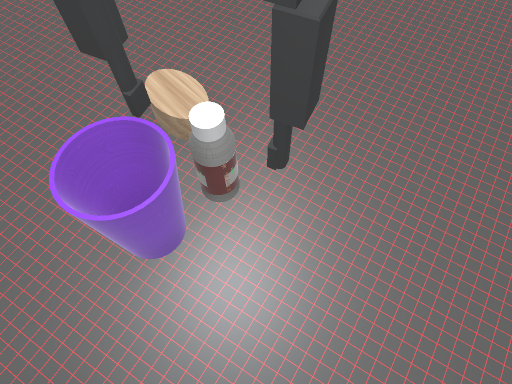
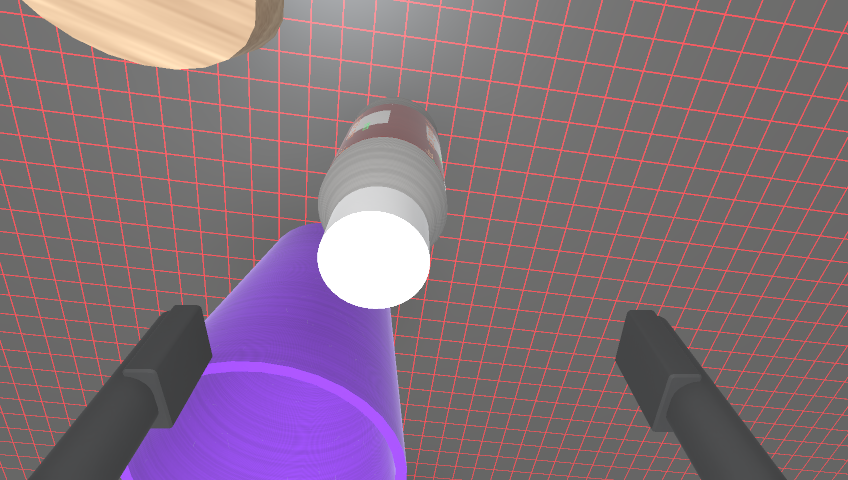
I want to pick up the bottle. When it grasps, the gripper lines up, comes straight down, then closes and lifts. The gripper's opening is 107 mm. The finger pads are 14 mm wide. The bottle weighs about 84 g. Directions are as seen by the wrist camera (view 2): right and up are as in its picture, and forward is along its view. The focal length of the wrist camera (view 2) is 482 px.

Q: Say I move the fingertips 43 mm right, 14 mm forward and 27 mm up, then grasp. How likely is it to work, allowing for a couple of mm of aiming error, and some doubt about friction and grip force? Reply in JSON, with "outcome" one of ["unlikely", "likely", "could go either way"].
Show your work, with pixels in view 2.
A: Open fingertips: [380, 226] and [748, 231]
Their height above the table: 88 mm
Way in: a finger hits the bottle at [350, 287].
Answer: {"outcome": "unlikely"}
